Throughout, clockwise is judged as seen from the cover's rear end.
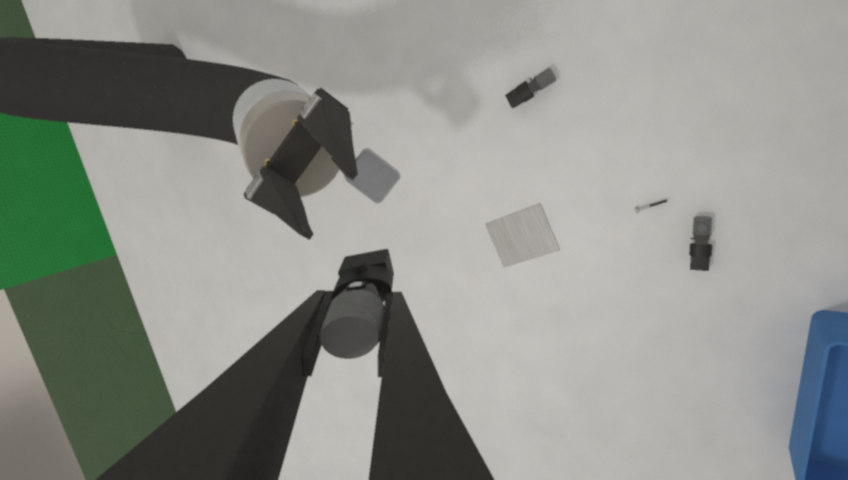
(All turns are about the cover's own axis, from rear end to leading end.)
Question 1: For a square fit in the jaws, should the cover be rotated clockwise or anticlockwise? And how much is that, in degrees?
Clockwise, 12.6 degrees

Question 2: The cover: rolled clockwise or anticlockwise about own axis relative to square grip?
Anticlockwise

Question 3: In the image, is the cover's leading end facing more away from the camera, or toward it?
Away
